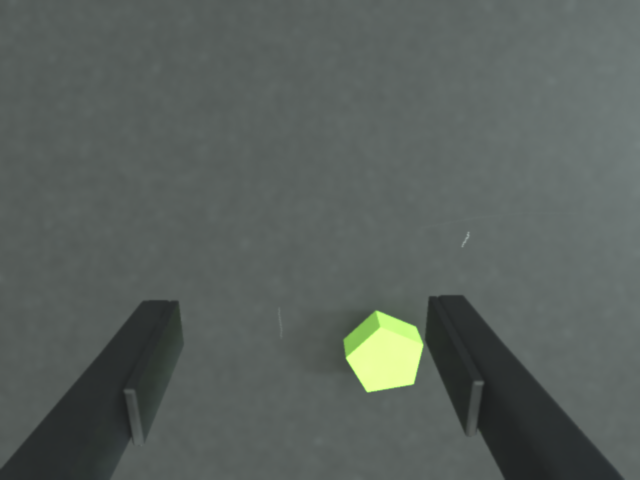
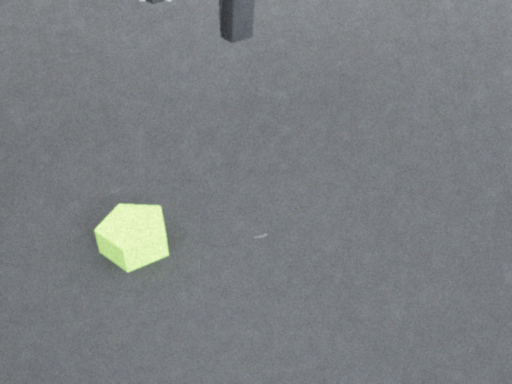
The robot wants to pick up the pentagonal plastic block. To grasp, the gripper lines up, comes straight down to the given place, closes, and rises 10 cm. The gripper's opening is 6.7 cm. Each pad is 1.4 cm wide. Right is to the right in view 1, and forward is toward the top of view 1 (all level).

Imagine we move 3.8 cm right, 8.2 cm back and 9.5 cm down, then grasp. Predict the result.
It's held firmly, and lifts cleanly.

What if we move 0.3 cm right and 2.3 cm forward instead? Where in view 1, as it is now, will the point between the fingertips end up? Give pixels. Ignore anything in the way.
(314, 243)
